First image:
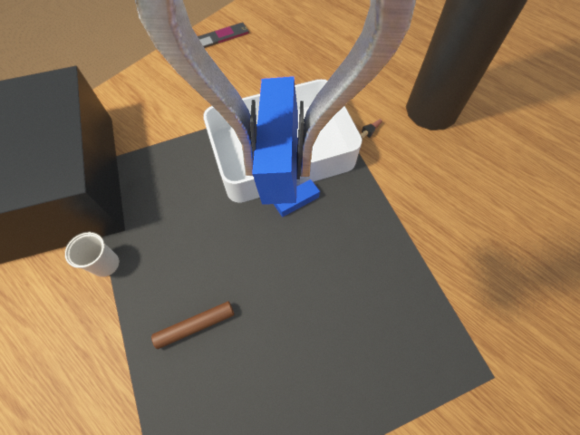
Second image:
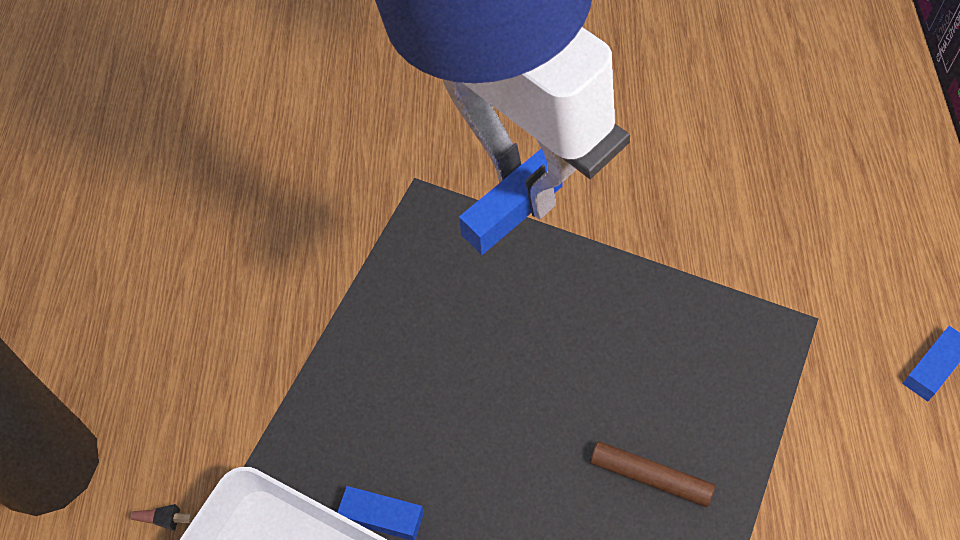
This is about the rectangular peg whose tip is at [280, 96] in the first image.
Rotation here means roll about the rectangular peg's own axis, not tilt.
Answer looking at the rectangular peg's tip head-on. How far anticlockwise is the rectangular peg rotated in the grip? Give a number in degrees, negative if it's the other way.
-8

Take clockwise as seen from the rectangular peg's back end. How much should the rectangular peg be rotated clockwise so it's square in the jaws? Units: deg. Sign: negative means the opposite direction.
8

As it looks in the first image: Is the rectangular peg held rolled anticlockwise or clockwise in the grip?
Anticlockwise

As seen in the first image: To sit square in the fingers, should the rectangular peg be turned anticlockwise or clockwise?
Clockwise
